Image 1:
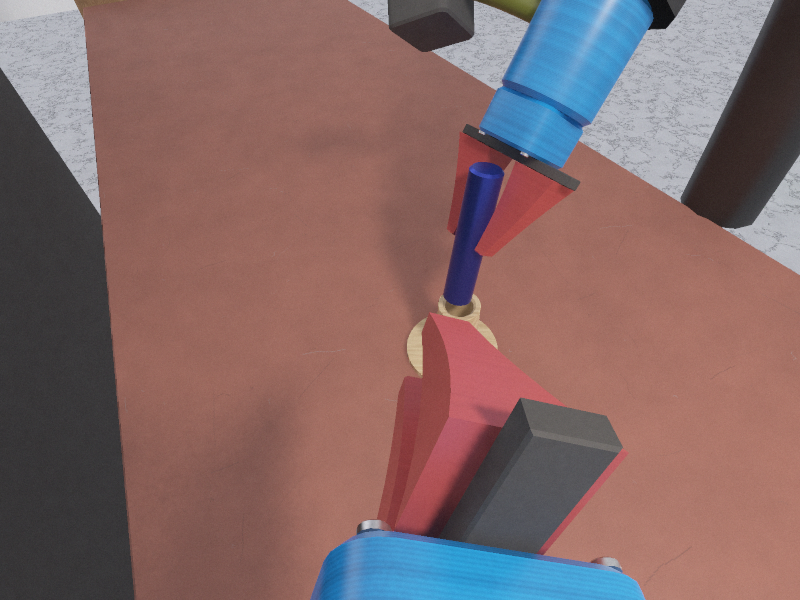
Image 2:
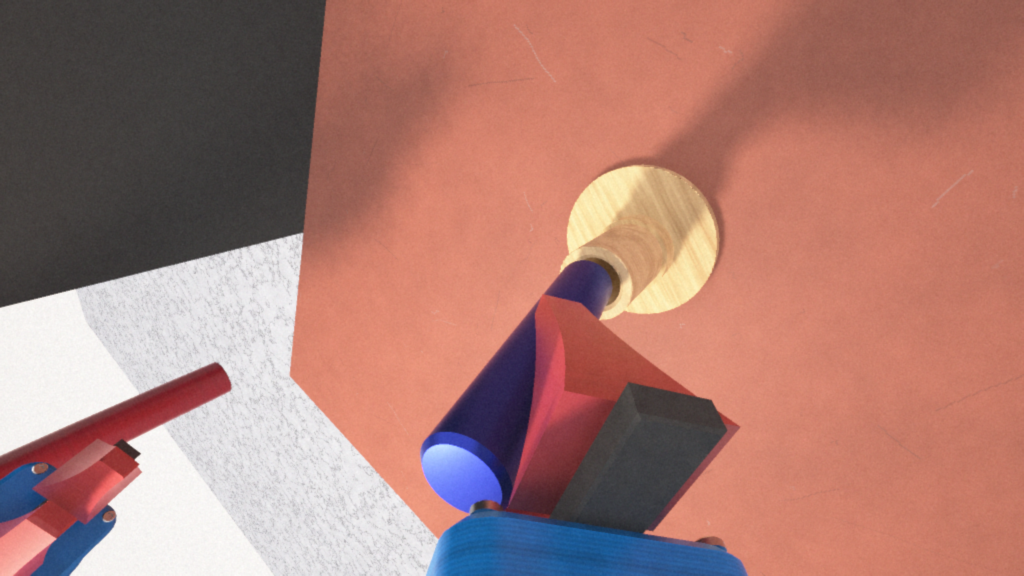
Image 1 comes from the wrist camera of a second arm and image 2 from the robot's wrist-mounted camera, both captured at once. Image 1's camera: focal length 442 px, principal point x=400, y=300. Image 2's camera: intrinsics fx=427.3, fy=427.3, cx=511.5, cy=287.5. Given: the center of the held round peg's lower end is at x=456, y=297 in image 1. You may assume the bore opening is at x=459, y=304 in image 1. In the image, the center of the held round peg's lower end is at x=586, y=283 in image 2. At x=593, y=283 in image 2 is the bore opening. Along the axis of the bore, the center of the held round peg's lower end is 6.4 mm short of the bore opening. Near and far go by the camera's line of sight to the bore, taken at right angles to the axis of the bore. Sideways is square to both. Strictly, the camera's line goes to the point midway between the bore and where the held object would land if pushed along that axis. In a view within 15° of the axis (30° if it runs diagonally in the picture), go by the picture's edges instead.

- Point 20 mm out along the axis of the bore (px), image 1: x=460, y=285
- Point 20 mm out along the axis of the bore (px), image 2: x=571, y=301
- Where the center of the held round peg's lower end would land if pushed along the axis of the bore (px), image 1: x=456, y=303

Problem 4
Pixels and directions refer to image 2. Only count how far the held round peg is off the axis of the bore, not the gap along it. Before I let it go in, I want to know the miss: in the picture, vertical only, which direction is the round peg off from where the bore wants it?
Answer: Up

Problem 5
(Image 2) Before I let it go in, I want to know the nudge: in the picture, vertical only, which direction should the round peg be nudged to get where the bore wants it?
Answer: Down
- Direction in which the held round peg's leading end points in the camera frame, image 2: [0.39, -0.39, 0.83]

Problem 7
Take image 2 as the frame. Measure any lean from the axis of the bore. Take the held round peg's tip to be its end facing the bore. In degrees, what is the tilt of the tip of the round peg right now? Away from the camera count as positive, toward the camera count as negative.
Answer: +6°
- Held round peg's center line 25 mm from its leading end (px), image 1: x=463, y=270
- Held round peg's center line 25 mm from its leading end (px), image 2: x=568, y=312
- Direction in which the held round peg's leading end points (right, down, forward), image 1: [-0.10, 0.76, 0.65]

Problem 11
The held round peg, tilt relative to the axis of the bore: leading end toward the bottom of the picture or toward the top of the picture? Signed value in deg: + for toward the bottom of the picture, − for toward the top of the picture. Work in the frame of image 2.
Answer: -9

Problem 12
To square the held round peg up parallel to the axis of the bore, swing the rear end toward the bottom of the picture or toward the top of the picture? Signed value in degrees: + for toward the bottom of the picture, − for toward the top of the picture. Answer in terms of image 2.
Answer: -9
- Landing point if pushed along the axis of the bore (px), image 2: x=592, y=278

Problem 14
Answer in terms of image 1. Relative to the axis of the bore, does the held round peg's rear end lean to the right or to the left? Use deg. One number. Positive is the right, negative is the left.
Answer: 7

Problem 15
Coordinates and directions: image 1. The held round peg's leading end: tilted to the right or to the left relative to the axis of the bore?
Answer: Left
